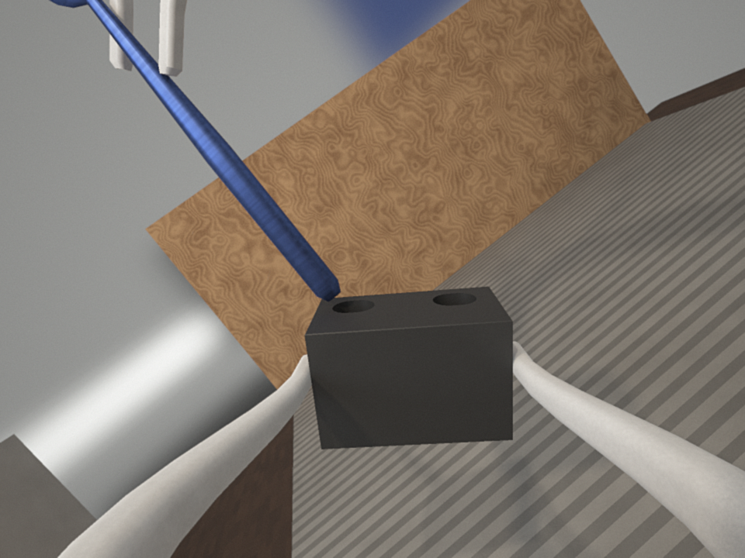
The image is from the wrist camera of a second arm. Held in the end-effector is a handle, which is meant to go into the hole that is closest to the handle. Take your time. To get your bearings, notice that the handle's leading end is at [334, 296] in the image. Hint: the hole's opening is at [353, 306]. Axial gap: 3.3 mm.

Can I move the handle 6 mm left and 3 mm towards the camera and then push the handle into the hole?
No. That move goes the wrong way. Swing the handle's tail end 32.0° right and 10.8° towards the camera, pivoting on its leading end. Turn it 2.7° counterclockwise, as seen from its tail end. Move the handle 6 mm right and 3 mm towards the camera. Then slide it straight in.
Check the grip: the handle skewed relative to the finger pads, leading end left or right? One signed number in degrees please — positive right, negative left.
+44.7
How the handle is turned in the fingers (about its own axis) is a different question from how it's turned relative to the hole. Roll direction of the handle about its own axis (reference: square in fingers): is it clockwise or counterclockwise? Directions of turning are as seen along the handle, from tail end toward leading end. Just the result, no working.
counterclockwise
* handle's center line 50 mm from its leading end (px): [240, 181]
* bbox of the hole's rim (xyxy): [332, 300, 374, 313]
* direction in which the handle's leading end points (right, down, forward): [0.62, 0.78, 0.12]
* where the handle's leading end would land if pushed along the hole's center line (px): [335, 305]
